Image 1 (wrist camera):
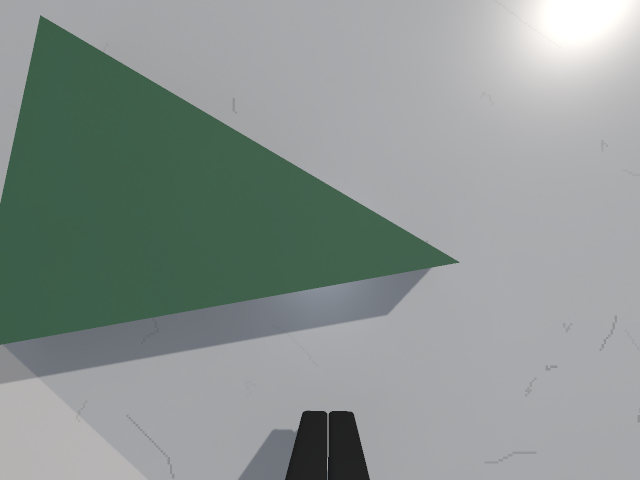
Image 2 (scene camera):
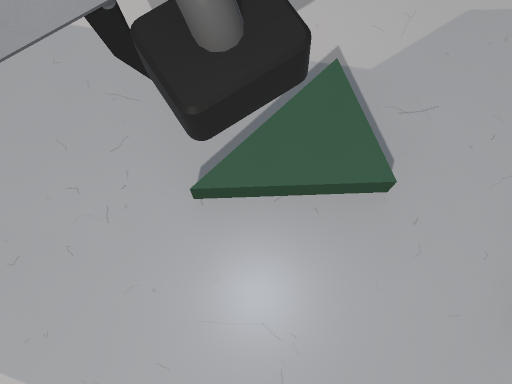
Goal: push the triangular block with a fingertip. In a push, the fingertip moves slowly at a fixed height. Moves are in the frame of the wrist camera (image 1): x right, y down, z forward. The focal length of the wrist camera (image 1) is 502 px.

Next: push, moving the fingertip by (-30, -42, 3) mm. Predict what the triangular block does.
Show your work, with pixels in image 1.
The push goes from (327, 446) to (182, 236).
In image 1, it goes mostly up.
The center of mass is at (171, 212).
The push's line passes through the center of mass.
Pushing up, through the center of mass, slides it with almost no turn.
Answer: It slides along with almost no turn.

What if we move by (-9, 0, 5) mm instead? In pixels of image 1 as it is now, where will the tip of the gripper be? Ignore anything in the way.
(284, 436)
